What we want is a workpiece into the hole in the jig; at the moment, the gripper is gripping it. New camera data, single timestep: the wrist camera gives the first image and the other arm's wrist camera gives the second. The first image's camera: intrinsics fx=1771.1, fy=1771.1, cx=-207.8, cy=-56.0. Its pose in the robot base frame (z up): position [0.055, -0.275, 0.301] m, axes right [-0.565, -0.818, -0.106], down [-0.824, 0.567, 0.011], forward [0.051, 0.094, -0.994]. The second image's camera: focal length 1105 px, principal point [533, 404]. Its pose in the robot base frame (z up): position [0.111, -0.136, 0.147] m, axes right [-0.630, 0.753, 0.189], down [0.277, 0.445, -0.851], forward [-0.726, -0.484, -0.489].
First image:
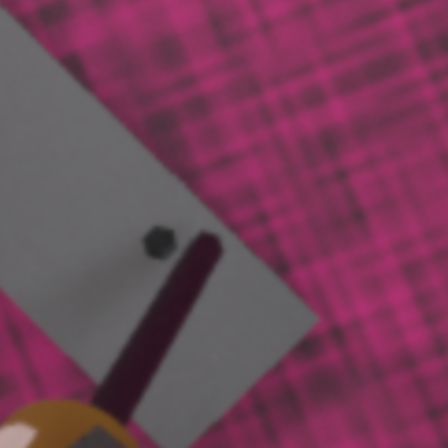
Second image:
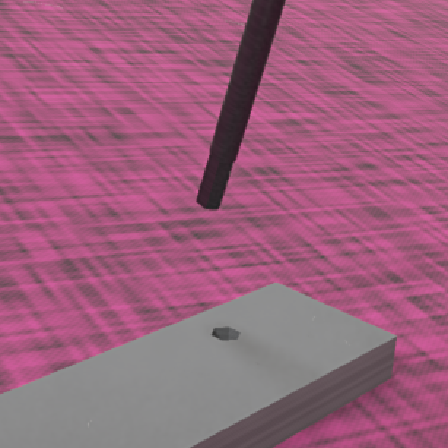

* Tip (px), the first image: [207, 245]
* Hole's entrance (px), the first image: [160, 243]
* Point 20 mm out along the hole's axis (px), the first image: [176, 271]
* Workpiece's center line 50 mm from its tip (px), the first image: [107, 413]
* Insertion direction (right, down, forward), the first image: [0.11, -0.01, 0.99]
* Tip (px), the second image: [208, 203]
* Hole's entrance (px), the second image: [225, 333]
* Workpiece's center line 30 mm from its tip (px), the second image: [255, 44]
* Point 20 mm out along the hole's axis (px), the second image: [232, 222]
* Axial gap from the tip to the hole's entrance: 21.5 mm
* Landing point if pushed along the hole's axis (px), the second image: [202, 322]
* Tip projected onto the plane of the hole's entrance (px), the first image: [187, 216]
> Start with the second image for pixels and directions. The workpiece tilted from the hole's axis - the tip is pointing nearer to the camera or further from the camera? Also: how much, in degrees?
Further, 18°
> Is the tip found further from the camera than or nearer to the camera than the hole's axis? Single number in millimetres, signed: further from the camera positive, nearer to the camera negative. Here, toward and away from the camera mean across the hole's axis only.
+3.4
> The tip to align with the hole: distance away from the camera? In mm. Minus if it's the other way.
-3.4
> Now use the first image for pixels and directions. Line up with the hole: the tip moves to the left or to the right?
Left
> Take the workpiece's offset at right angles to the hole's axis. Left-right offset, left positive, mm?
-3.6 mm
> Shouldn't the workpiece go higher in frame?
No
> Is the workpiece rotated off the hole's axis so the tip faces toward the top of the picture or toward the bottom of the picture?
Up
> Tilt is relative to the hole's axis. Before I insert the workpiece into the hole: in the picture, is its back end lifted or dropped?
Dropped
